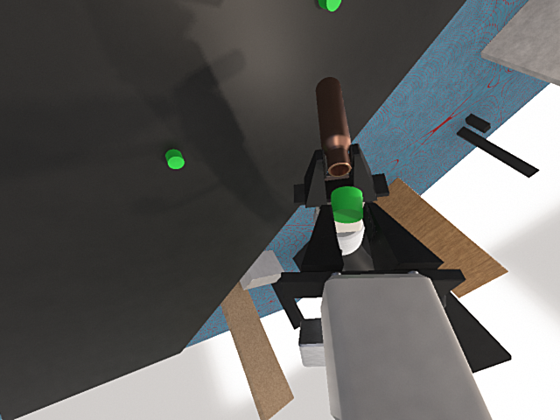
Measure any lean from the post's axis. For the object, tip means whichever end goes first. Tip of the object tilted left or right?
Right
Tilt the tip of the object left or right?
Left
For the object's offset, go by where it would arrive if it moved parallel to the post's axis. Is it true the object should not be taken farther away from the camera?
Yes
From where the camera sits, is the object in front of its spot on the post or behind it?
behind
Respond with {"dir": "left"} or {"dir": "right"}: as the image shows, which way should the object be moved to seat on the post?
{"dir": "left"}
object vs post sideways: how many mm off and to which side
2.4 mm, right
